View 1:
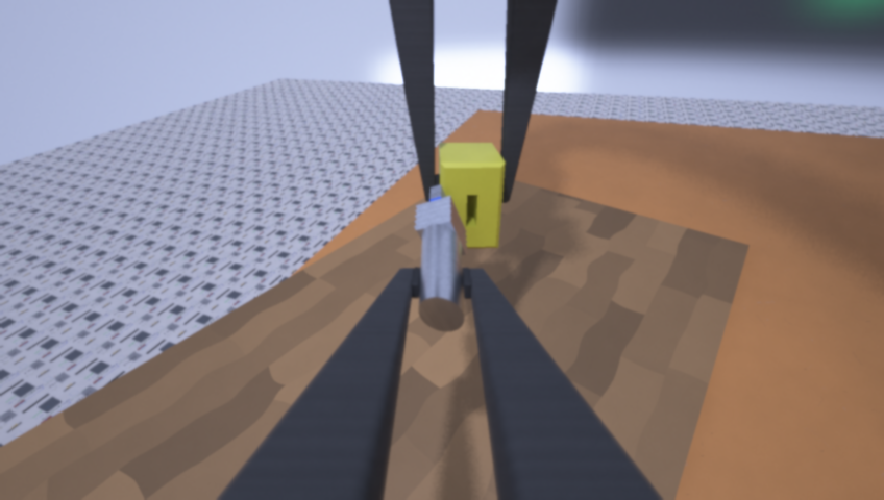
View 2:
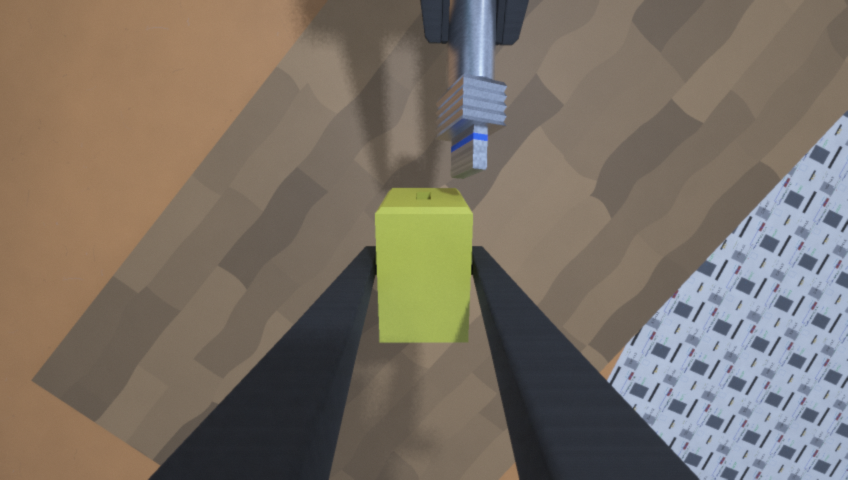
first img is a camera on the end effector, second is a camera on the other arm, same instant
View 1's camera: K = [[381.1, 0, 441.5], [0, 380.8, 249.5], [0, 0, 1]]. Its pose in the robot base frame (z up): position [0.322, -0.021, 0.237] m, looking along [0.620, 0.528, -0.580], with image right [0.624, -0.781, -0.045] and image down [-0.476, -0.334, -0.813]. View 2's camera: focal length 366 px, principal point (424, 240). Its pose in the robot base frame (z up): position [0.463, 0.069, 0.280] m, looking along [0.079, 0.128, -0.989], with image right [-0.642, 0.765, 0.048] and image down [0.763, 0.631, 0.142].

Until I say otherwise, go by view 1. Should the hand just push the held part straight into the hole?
No. Swing the held part's rear end 5 degrees right and 18 degrees toward the camera, pivoting on its tip. Twist it 20 degrees clockwise, as seen from its rear end. Shift the held part 13 mm right and 12 mm away from the camera. Then push it straight in.
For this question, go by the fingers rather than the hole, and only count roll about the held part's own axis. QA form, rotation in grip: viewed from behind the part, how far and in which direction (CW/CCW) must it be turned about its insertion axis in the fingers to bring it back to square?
20° CW
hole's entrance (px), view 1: (471, 211)
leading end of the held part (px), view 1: (442, 199)
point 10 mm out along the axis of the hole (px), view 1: (473, 218)
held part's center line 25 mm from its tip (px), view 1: (441, 235)
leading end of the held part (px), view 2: (467, 173)
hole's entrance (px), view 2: (423, 195)
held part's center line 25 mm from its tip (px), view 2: (469, 103)
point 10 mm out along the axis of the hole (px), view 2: (423, 168)
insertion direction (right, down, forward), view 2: [0.00, 0.96, 0.28]
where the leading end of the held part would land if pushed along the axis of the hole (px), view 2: (466, 200)
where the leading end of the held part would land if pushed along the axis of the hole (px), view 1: (441, 193)
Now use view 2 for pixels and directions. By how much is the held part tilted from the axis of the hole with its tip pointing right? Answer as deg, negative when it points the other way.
0
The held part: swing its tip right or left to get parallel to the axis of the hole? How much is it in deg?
0 degrees
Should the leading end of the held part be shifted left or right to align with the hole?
left
